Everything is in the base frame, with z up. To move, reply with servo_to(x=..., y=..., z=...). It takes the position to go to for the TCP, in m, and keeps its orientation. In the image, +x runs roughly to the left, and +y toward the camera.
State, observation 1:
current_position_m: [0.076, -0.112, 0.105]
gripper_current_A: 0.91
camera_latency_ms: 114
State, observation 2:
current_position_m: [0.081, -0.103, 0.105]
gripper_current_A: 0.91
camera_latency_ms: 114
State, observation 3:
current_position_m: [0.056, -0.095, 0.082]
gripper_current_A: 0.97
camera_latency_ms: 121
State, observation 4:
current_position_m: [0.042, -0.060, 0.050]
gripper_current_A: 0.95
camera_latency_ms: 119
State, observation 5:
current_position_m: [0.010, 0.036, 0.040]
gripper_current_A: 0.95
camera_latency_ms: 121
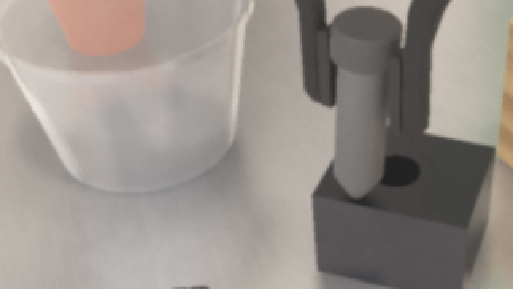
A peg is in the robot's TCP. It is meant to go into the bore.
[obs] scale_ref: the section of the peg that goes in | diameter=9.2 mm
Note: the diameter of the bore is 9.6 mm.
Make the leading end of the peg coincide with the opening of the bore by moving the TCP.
servo_to(x=0.004, y=0.028, z=0.040)
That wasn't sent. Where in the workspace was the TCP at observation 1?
[0.076, -0.112, 0.105]
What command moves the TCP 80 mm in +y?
servo_to(x=0.010, y=0.116, z=0.040)
